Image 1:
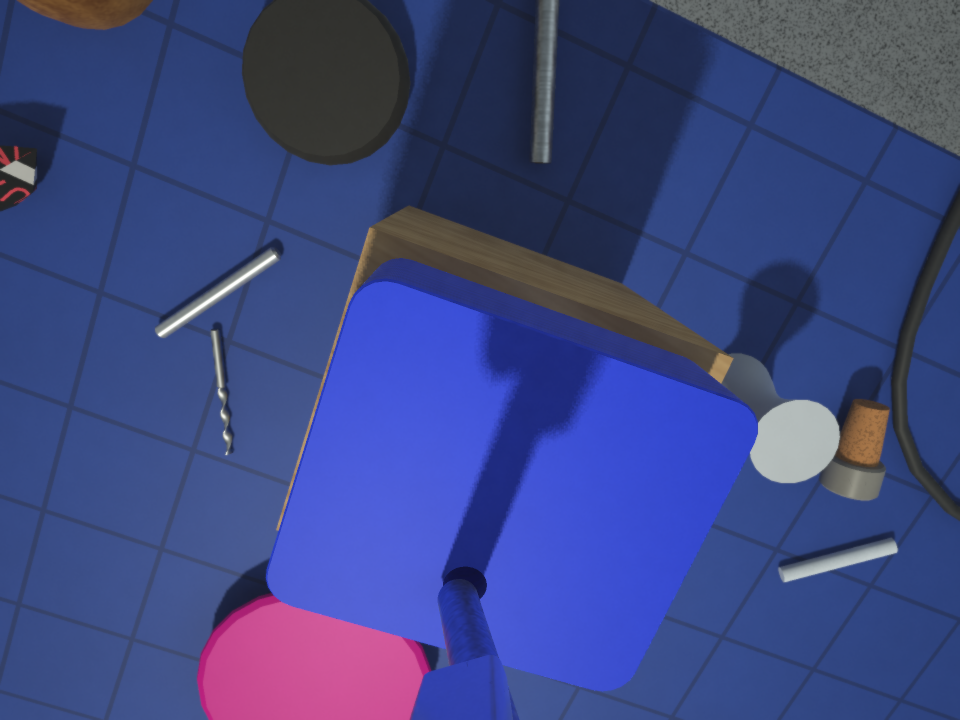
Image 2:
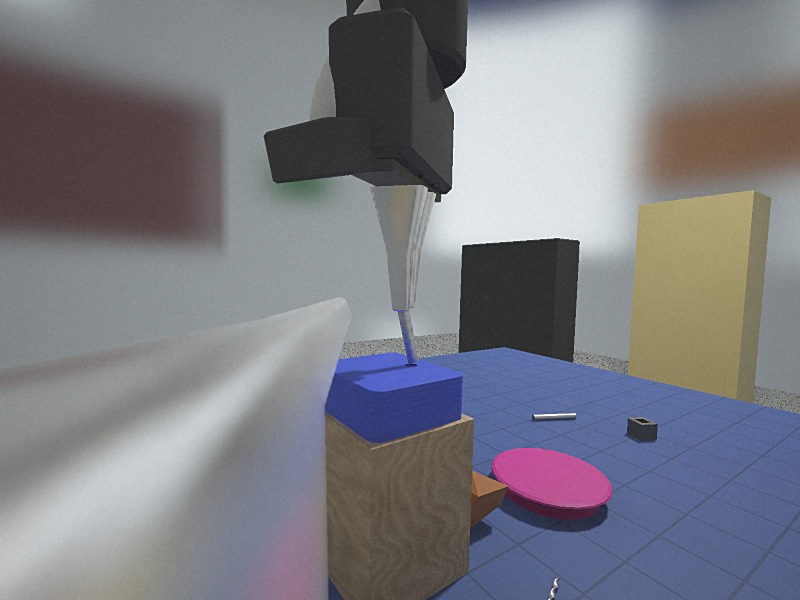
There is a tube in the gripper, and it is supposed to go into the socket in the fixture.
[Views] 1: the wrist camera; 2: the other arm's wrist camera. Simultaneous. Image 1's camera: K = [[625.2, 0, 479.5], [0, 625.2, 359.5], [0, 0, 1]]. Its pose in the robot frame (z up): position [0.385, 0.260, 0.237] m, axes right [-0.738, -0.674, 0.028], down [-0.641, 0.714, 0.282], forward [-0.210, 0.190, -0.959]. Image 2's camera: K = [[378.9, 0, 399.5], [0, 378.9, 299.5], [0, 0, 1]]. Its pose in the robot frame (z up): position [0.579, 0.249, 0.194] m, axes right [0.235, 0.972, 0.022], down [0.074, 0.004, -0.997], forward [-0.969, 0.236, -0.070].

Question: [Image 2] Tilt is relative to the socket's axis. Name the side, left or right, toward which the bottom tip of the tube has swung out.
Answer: right
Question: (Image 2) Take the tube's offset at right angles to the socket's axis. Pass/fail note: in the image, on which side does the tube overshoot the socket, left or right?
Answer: Right
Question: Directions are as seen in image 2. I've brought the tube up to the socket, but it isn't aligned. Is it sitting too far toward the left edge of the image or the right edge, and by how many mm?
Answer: The right edge, 1.6 mm
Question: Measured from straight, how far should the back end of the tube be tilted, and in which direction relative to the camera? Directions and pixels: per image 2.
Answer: 6°, away from the camera
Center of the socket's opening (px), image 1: [464, 585]
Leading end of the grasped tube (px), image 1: [457, 598]
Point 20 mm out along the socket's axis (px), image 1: [465, 660]
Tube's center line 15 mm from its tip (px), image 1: [467, 638]
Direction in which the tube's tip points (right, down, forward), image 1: [-0.15, -0.07, 0.99]
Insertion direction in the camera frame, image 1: [-0.03, -0.28, 0.96]
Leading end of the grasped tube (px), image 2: [413, 361]
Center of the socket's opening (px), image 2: [411, 365]
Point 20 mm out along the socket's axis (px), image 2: [411, 336]
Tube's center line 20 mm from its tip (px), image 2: [407, 333]
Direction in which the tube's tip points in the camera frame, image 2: [0.20, 0.97, 0.17]
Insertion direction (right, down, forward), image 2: [-0.02, 1.00, 0.07]
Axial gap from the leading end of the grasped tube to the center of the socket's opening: 2.8 mm
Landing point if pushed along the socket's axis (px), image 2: [413, 365]
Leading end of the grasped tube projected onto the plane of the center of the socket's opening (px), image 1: [457, 589]
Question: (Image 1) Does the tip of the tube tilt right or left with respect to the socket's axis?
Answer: Left
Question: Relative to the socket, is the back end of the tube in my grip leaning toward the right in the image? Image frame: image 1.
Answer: Yes
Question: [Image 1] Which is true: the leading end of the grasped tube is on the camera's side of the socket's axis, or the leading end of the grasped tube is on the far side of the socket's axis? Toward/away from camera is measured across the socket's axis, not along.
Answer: Far side
